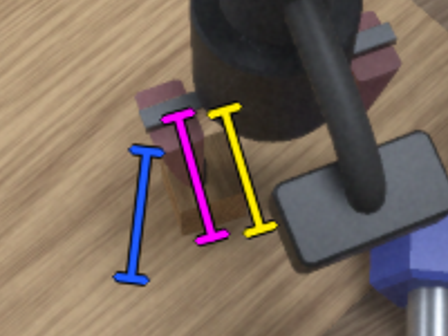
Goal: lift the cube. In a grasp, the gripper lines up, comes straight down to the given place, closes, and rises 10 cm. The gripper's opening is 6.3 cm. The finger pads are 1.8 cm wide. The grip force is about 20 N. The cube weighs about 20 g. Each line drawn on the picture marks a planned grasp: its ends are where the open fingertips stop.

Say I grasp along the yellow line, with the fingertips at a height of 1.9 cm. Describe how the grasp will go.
It's held firmly, and lifts cleanly.
